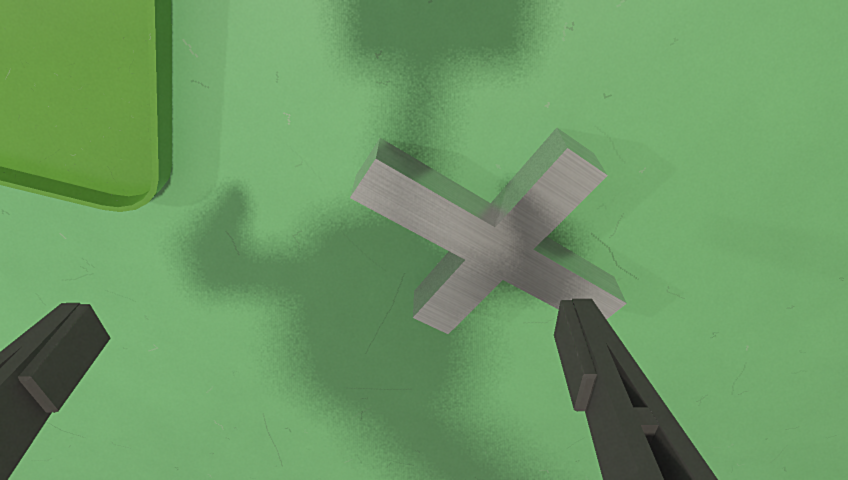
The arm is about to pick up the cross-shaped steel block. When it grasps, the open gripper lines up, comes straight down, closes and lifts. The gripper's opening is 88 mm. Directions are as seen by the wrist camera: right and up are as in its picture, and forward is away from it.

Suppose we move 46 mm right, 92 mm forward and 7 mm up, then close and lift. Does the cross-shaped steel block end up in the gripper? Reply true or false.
true

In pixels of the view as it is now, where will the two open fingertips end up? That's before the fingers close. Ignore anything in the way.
[380, 262] and [609, 260]

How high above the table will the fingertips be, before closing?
10 mm

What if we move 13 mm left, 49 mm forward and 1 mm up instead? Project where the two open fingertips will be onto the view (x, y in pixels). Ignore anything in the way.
[169, 288] and [465, 286]

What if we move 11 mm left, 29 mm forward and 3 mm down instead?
[137, 313] and [480, 310]

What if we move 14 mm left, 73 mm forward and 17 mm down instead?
[203, 332] and [456, 331]

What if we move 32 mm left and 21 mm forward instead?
[26, 305] and [393, 302]
